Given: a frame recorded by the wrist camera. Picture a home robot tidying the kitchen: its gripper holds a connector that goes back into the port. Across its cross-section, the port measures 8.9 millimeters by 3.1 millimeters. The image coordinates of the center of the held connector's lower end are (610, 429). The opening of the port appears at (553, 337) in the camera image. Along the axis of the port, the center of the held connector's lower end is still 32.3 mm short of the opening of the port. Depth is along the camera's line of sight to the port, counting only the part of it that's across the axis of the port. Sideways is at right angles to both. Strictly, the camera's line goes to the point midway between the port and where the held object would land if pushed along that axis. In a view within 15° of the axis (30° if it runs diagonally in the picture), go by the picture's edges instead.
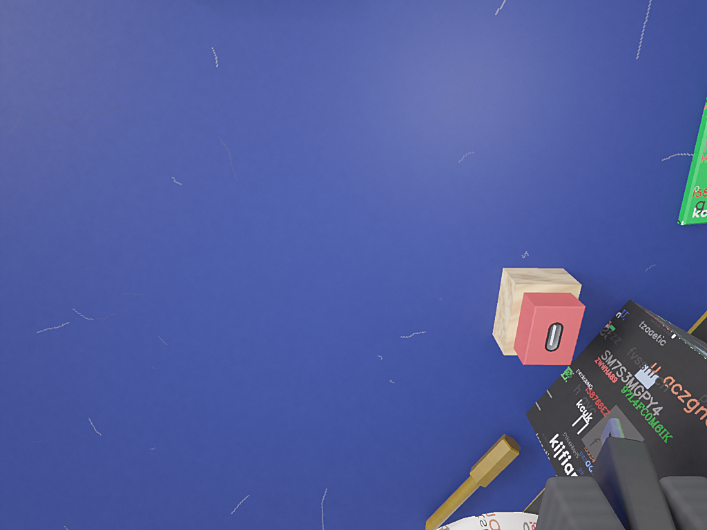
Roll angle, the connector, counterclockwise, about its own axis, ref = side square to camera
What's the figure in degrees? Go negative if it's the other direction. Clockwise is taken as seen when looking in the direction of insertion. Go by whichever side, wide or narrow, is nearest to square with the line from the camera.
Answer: -24.5
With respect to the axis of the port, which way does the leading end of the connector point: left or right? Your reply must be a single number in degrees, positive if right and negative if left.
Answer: 17.8
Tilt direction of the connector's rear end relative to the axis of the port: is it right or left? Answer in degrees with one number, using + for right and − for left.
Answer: -17.8
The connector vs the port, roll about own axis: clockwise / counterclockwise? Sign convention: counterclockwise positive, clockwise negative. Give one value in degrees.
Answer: 0.6
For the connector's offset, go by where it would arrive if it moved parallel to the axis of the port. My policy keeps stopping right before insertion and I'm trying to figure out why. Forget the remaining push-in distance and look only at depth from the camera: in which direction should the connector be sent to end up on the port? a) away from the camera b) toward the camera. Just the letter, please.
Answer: b
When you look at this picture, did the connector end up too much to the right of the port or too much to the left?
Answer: left
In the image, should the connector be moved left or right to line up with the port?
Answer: Right
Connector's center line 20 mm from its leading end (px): (634, 516)
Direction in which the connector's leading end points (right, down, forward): [0.25, -0.53, 0.81]
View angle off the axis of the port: 40.0°
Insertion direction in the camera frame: [0.00, -0.39, 0.92]
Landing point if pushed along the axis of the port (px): (551, 349)
